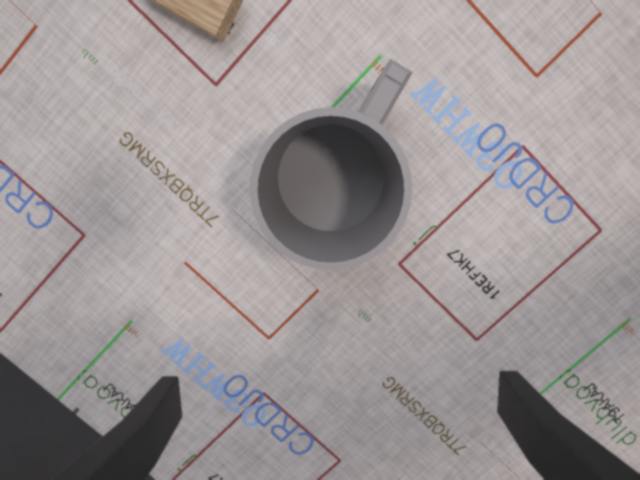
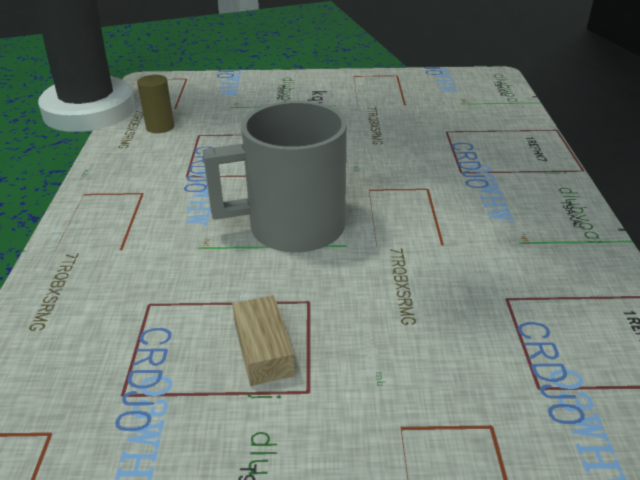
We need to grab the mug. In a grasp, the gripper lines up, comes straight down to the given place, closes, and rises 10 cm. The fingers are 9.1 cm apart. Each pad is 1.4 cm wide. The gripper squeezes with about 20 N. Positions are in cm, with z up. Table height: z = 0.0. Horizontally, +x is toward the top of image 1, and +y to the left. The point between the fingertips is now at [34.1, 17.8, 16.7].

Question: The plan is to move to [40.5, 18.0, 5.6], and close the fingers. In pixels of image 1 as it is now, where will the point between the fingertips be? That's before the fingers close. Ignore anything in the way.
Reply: [330, 158]

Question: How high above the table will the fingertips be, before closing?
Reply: 5.6 cm

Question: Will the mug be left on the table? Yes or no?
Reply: No

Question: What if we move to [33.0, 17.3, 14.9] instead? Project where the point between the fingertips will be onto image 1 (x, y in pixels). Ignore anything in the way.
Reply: [350, 394]

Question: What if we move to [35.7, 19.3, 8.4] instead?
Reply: [303, 266]

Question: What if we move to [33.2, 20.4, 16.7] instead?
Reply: [246, 419]

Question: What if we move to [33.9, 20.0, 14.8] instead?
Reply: [268, 367]

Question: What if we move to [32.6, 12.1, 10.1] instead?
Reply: [466, 345]

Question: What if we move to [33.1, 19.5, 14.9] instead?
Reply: [283, 392]

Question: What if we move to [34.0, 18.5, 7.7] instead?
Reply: [321, 296]
